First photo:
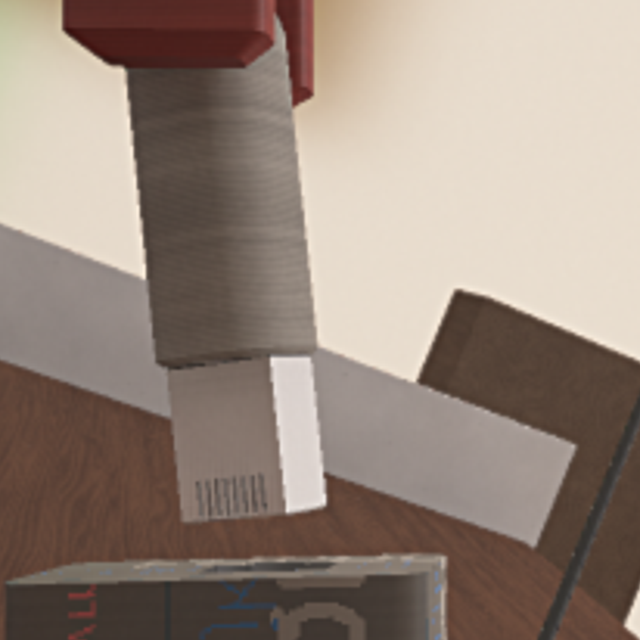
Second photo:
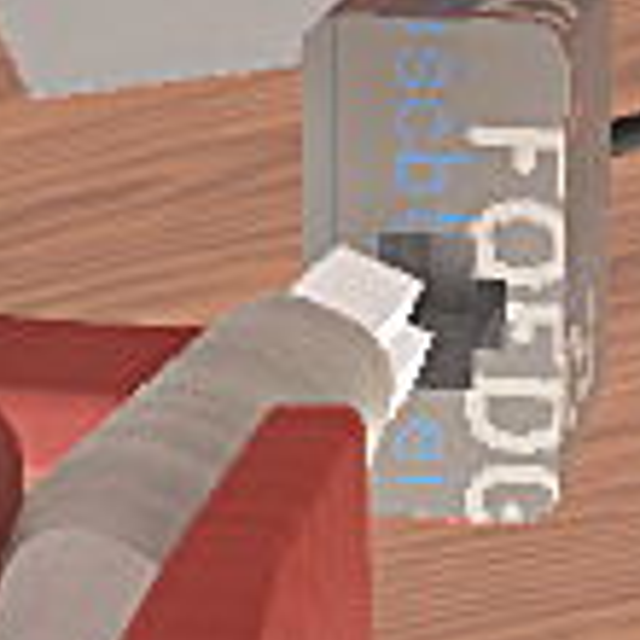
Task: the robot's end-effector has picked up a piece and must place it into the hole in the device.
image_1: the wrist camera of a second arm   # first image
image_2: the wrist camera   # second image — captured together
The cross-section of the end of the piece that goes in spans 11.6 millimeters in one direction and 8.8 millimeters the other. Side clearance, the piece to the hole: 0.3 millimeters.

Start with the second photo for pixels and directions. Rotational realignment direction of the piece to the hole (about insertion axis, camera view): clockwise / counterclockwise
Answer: counterclockwise

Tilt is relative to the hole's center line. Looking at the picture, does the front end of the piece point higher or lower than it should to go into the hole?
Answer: lower

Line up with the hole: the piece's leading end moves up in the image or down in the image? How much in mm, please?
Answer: 0 mm
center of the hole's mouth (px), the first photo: (269, 567)
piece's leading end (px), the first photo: (255, 515)
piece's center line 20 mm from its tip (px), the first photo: (233, 309)
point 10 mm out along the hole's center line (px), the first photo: (269, 467)
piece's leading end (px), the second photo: (350, 333)
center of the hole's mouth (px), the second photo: (427, 311)
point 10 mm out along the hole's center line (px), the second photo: (395, 364)
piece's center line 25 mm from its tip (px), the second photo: (245, 448)
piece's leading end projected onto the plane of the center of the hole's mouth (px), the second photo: (368, 305)
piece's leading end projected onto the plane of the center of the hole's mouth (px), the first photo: (255, 572)
